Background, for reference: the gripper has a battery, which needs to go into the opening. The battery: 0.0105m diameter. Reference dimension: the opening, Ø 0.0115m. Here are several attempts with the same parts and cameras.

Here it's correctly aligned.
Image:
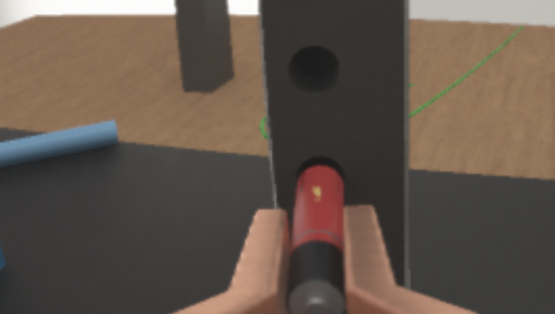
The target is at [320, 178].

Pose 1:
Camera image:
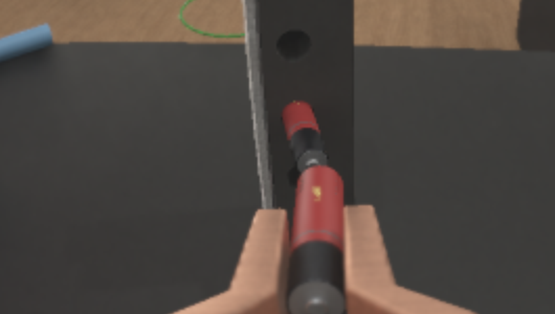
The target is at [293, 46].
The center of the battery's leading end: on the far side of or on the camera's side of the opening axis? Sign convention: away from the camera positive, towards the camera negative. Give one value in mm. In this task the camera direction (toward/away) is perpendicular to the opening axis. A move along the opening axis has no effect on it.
1
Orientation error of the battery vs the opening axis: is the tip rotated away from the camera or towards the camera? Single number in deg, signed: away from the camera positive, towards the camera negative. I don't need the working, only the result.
13.2
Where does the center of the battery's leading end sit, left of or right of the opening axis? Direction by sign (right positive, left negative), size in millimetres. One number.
-5
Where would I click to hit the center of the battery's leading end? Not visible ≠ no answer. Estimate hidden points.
[320, 185]
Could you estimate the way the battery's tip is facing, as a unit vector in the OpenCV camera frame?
[-0.12, -0.35, 0.93]
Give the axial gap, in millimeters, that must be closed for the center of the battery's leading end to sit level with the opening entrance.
71 mm

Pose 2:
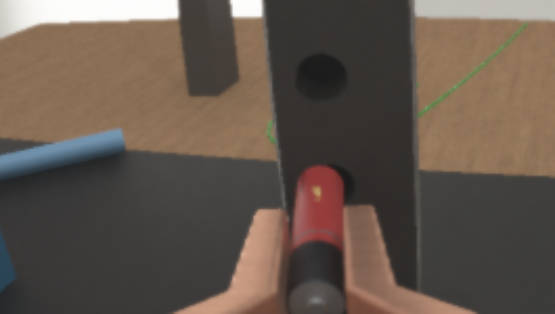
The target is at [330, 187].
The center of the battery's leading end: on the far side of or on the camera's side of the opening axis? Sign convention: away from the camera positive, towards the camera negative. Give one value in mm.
-1
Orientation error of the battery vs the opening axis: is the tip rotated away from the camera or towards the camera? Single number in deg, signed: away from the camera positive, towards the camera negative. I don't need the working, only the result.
0.0
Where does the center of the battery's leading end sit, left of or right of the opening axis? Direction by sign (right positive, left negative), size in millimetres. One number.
-2
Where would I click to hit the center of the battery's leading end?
[320, 185]
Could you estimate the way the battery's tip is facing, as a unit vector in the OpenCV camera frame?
[-0.12, -0.35, 0.93]
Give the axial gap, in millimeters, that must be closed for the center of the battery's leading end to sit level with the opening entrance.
2 mm

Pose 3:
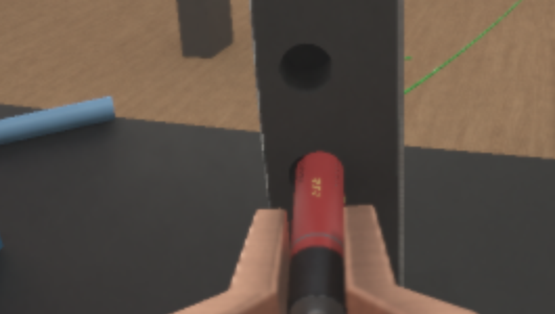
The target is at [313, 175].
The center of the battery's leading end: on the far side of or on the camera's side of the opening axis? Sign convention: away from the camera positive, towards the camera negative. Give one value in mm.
-3
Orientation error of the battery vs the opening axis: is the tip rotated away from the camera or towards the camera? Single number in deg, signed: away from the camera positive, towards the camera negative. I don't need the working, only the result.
-5.2
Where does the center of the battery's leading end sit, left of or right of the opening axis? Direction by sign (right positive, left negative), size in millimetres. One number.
1
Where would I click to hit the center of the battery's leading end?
[320, 170]
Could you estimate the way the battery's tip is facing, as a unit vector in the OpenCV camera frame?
[-0.11, -0.48, 0.87]
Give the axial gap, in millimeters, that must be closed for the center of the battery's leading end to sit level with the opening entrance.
3 mm

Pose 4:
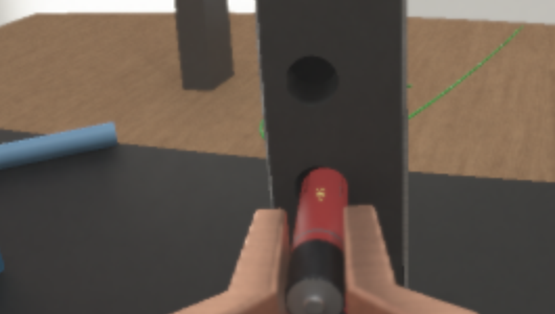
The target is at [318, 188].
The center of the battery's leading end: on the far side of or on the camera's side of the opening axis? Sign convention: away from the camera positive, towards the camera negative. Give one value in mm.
-1
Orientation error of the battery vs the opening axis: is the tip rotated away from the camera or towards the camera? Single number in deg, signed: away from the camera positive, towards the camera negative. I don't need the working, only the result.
1.6
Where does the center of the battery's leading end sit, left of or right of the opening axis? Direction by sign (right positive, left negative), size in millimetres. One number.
2
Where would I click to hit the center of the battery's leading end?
[325, 188]
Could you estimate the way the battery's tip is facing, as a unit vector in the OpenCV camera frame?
[-0.09, -0.33, 0.94]
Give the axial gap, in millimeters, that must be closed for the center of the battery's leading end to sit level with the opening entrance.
2 mm

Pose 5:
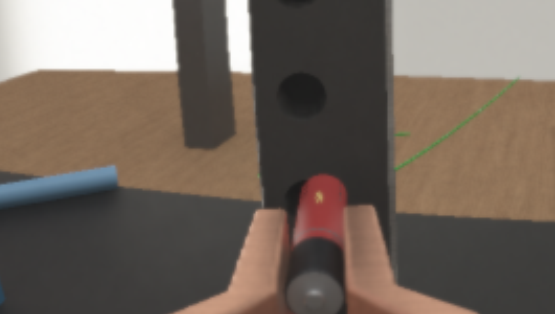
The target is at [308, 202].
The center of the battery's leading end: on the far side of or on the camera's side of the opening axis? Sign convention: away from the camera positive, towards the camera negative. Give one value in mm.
-5
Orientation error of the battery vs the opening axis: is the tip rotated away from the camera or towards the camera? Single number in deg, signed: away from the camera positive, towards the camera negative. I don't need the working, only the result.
-0.2
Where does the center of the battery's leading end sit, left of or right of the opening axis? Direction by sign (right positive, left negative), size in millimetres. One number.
4
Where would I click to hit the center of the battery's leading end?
[323, 195]
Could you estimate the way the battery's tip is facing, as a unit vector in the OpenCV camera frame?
[-0.10, -0.26, 0.96]
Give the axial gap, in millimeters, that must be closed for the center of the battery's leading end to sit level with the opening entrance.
7 mm

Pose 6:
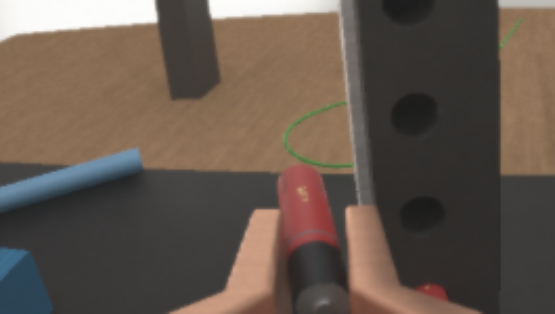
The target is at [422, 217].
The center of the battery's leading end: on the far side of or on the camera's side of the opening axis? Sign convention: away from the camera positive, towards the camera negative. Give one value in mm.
-15
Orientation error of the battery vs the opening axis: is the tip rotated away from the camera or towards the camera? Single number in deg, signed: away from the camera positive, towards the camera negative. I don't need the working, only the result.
-1.5
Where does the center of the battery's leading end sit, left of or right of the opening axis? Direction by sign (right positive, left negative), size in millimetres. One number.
-27
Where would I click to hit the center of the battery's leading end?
[299, 184]
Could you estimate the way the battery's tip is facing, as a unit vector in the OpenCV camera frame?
[-0.25, -0.37, 0.90]
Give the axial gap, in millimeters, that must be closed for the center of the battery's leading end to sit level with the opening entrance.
1 mm

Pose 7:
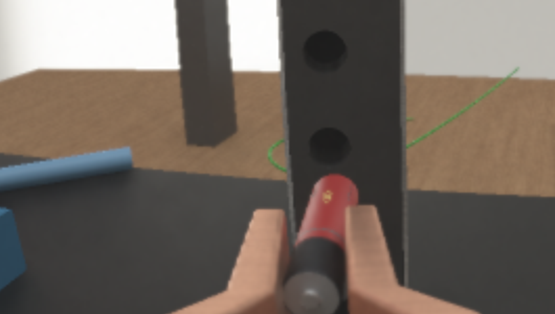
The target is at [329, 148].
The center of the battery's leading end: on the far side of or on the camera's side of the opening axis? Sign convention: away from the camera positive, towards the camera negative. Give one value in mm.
2
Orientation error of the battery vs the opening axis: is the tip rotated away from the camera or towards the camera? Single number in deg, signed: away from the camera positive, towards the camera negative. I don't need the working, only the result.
-0.4
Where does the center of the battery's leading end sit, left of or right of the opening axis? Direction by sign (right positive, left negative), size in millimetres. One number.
2
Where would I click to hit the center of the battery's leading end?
[335, 195]
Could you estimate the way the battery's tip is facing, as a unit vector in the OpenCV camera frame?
[-0.02, -0.27, 0.96]
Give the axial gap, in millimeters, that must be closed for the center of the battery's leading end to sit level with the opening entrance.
28 mm
